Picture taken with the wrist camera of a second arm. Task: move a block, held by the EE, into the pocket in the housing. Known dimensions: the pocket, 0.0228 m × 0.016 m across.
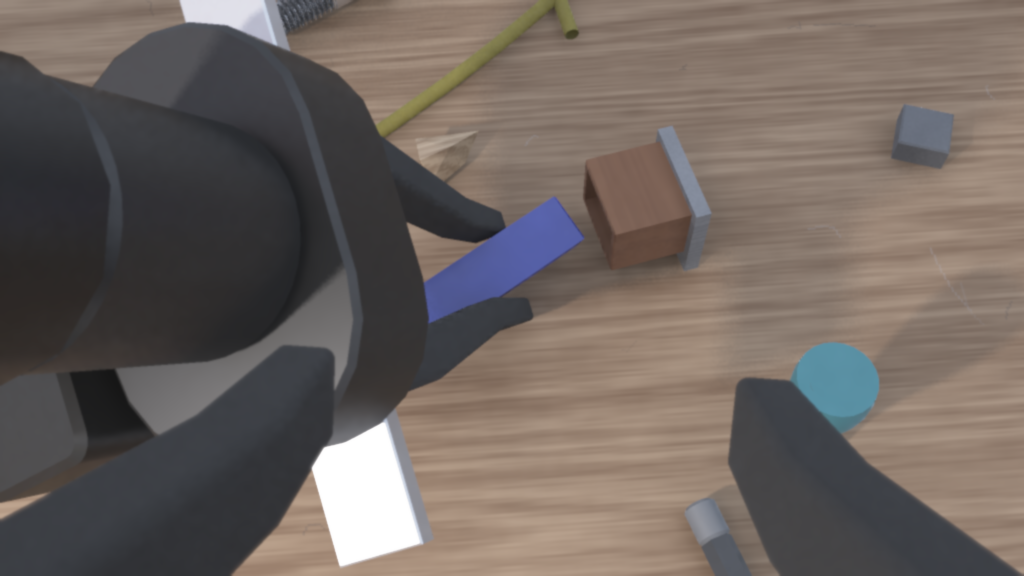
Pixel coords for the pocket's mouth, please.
(597, 215)
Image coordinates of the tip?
(567, 220)
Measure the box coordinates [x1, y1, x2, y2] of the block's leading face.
[550, 197, 583, 242]
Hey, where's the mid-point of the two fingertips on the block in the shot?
(499, 270)
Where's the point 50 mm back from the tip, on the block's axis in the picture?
(428, 313)
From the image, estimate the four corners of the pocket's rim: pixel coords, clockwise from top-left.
(587, 169), (612, 233), (608, 261), (584, 199)
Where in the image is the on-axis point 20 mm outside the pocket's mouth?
(532, 232)
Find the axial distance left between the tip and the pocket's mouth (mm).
8.9 mm
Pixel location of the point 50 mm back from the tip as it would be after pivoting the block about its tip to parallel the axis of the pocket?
(402, 262)
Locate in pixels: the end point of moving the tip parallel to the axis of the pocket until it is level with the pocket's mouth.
(595, 212)
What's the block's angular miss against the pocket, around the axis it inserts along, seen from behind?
21 degrees clockwise
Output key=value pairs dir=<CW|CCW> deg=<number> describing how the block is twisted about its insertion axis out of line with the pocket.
dir=CW deg=21
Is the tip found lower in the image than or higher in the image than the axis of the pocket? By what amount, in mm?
higher, 1.0 mm
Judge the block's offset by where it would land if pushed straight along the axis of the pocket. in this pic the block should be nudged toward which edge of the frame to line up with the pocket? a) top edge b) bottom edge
b
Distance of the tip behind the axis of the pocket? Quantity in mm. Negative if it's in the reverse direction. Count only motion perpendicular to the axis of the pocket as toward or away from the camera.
1.7
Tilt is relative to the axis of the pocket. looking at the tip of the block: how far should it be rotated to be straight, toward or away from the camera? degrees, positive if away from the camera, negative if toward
-10°
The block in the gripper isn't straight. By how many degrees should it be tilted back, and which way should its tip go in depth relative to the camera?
10°, tip toward the camera
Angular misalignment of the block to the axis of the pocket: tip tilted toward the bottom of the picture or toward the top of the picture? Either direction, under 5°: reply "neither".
up
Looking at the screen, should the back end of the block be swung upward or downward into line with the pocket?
upward
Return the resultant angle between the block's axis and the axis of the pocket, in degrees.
21°
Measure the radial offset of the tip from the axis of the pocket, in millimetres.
2.0 mm
